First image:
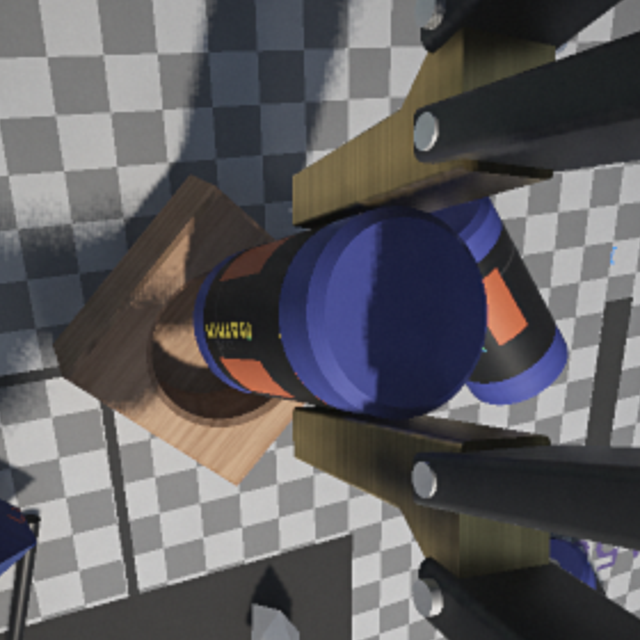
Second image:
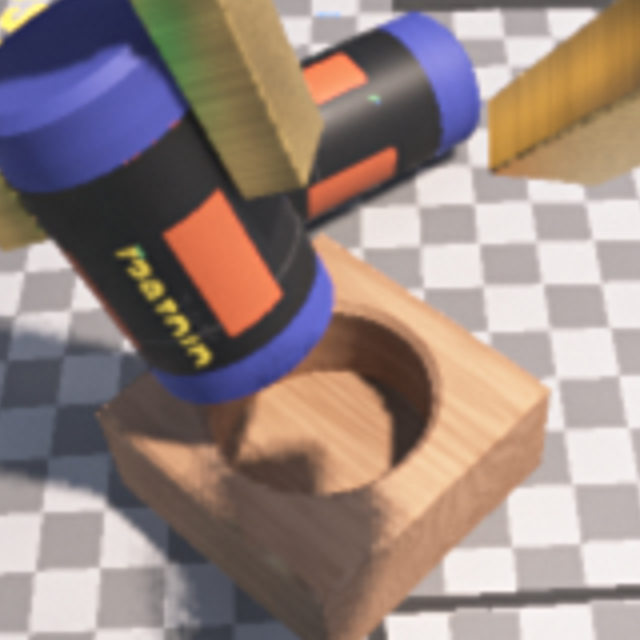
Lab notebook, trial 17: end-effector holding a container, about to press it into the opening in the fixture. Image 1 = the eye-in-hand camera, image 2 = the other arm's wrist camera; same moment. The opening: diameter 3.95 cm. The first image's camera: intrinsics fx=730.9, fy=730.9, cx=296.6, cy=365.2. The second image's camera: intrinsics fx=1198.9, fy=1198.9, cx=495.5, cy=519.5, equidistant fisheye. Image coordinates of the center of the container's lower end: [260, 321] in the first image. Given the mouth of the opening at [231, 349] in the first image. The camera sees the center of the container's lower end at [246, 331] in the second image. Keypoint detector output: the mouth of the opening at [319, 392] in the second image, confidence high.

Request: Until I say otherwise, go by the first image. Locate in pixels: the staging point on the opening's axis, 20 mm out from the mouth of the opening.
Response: [258, 378]
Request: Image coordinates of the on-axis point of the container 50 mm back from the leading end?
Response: [370, 315]
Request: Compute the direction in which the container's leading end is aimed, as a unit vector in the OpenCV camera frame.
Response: [-0.42, -0.03, 0.91]
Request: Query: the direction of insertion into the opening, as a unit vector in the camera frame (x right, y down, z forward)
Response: [-0.38, -0.35, 0.85]
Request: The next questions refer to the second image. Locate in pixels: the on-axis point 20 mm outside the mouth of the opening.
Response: [310, 317]
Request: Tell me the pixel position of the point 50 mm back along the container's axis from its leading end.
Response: [100, 105]
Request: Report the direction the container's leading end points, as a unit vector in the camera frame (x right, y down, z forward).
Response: [0.27, 0.52, 0.81]
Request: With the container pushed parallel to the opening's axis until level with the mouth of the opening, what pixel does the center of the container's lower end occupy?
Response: [255, 380]
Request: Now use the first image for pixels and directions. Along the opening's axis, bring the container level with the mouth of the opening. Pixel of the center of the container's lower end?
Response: [241, 305]
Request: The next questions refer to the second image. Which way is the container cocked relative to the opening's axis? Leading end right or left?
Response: right
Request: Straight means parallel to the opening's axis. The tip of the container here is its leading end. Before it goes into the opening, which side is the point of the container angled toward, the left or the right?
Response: It's angled toward the right.
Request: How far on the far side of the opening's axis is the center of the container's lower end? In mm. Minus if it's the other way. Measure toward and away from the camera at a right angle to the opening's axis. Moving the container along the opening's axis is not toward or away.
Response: 4.9
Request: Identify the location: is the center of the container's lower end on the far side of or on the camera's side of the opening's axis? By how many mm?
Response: far side, 4.9 mm
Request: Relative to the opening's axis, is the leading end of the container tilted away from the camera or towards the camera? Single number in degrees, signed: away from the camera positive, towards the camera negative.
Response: -6.4
